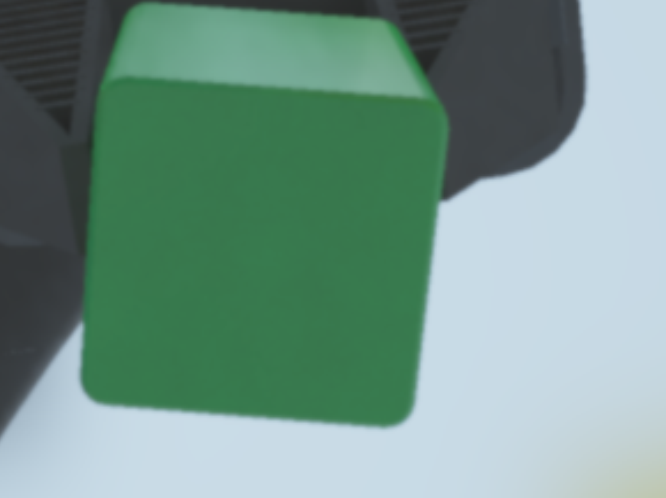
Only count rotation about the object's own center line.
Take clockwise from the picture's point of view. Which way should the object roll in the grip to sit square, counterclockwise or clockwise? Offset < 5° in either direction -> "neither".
counterclockwise
